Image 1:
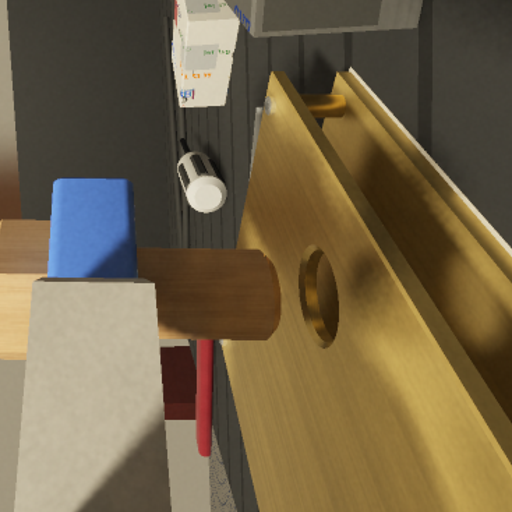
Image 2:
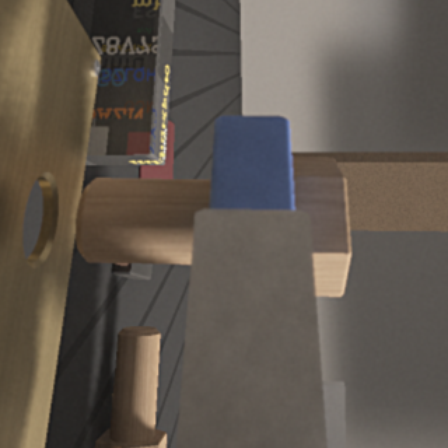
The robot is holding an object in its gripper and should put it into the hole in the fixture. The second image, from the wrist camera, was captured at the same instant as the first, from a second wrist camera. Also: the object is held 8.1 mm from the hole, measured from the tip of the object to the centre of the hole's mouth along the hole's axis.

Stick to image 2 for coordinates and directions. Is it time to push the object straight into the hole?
Yes. It's lined up and straight, so slide it straight in.
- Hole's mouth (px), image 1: (317, 295)
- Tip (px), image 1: (269, 294)
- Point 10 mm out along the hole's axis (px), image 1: (258, 294)
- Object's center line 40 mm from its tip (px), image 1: (38, 290)
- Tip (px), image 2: (85, 219)
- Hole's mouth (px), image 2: (42, 218)
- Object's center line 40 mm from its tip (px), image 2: (301, 222)
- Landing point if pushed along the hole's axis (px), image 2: (42, 218)
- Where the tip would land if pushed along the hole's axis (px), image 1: (317, 294)
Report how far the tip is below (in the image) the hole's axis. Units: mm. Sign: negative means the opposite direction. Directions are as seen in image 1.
-0.1
